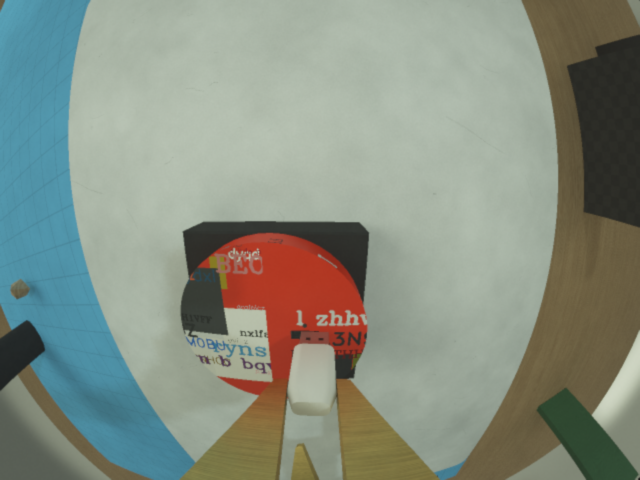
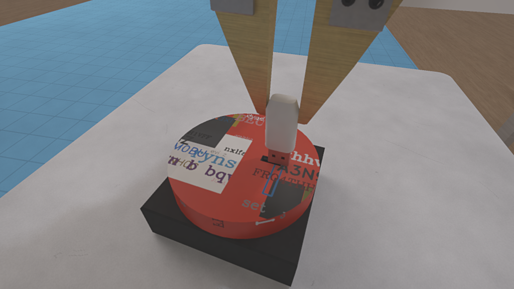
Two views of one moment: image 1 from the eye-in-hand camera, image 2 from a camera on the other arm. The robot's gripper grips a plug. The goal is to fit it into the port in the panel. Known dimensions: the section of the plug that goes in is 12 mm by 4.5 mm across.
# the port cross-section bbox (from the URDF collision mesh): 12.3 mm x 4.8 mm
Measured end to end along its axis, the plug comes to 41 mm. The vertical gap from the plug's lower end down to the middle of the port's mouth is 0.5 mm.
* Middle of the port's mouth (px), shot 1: [304, 335]
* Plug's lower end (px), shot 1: [314, 335]
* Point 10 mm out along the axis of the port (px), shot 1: [303, 349]
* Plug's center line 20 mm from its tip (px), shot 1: [313, 366]
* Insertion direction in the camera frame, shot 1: [0.00, -0.25, 0.97]
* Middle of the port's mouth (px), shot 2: [271, 160]
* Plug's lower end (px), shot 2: [278, 161]
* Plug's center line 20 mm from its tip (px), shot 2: [280, 134]
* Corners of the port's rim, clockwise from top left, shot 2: [262, 155], [282, 160], [280, 166], [259, 160]
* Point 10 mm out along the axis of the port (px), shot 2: [272, 147]
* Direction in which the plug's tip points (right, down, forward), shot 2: [0.00, 0.76, 0.65]
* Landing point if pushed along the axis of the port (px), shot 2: [278, 162]
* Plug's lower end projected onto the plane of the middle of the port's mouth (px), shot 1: [314, 334]
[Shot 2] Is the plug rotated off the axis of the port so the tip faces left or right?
Right
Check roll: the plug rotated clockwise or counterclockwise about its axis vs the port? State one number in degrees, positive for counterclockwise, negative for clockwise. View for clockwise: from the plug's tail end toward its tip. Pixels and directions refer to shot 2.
0.0
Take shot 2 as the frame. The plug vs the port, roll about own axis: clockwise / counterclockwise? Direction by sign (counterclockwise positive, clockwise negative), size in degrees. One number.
0.0
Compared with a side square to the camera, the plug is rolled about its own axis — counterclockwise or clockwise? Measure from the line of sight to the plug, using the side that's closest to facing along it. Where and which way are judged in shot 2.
Clockwise
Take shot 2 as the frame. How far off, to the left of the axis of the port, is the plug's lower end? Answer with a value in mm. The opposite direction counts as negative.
-4
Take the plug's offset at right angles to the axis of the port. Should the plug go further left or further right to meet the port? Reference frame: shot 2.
left
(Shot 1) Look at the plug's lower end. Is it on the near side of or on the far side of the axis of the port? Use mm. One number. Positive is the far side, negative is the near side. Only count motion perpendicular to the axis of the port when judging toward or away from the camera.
0
